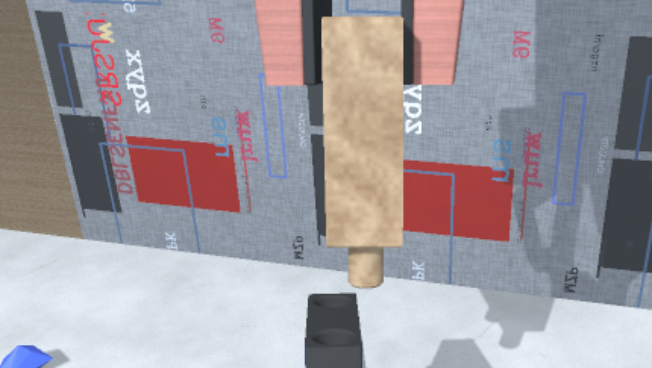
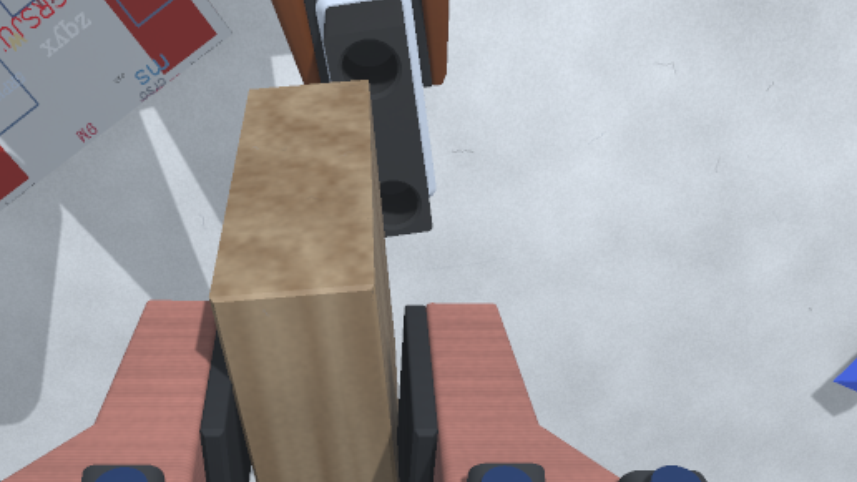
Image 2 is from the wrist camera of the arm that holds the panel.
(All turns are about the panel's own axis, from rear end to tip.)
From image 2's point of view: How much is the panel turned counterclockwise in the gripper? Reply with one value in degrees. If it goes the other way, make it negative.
7

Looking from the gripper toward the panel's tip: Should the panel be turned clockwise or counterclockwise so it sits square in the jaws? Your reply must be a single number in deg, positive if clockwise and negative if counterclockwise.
7
